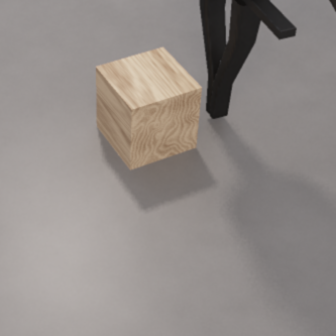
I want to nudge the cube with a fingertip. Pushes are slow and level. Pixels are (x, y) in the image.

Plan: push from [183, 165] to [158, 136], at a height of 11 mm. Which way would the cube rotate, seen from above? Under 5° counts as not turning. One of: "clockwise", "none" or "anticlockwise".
none
